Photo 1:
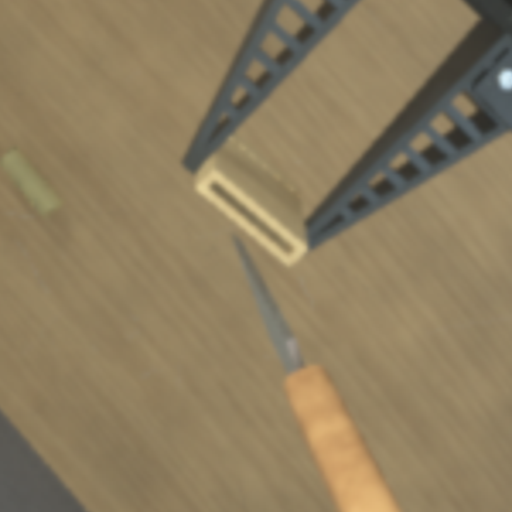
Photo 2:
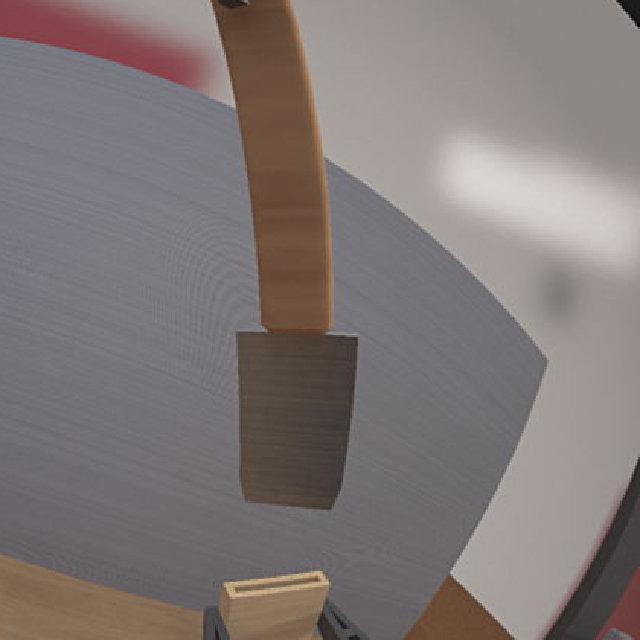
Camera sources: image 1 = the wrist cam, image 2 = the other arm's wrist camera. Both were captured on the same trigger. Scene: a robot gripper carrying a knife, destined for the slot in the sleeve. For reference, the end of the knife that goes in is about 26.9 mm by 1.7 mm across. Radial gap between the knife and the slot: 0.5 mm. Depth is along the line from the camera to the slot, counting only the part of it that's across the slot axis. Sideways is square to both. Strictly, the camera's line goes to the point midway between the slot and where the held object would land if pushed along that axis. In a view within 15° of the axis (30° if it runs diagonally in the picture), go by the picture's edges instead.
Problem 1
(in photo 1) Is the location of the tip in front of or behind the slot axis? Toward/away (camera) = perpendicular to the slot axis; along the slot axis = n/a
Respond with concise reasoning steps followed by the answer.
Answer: Photo 1: tip at x=248, y=275, slot at x=252, y=218
Photo 2: tip at x=288, y=505, slot at x=278, y=584
Let g be the gap along the axis, d the offset away from photo 1's camera, and s the offset to the right in photo 1
s ≈ -1.5 mm
In photo 1 it looks 13.0 mm out along the axis: 0.44 g + 0.9 d + 0.01 s = 13.0
In photo 2 it looks 20.7 mm out along the axis: 0.82 g + 0.13 d - 0.56 s = 20.7
Solving: g = 23.8 mm, d = 2.8 mm
Final answer: behind

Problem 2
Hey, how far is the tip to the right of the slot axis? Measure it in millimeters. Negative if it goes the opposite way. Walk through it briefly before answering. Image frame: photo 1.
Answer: Tip at x=248, y=275, slot at x=252, y=218
Gap along the axis ≈ 23.9 mm
Pushed straight in, it lands at x=247, y=228
Its miss has a component of 5.9 px to the left
Scale that way ≈ 4.0 px/mm
Offset = 5.9 / 4.0 = 1.5 mm
Final answer: -1.5

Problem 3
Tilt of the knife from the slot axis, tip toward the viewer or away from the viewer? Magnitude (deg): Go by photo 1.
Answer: 0°

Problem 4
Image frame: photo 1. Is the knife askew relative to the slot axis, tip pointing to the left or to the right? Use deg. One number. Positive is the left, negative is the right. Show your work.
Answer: Tip at x=248, y=275
50 mm back along its center line: x=314, y=403
If it were straight, that would be at x=249, y=409
The difference has a component of 65.1 px to the right
At about 5.35 px/mm, that's 65.1 / 5.35 = 12.2 mm
Its tail end leans asin(12.2 / 50) = 14° that way, so its tip points to the left
Final answer: +14

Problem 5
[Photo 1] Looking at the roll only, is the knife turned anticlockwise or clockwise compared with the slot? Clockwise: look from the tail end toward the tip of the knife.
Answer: clockwise

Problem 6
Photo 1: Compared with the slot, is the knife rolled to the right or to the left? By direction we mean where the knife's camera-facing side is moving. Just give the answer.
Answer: right
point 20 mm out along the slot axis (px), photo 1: x=254, y=257
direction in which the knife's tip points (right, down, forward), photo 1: [-0.09, -0.53, 0.84]
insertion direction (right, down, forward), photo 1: [0.15, -0.55, 0.82]
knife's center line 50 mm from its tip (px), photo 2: x=296, y=317
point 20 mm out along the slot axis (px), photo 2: x=292, y=523
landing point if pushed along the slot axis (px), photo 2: x=272, y=578

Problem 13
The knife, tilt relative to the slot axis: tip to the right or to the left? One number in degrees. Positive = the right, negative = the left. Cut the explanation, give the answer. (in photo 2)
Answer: +3

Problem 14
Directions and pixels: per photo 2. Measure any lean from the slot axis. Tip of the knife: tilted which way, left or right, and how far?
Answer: 3° to the right
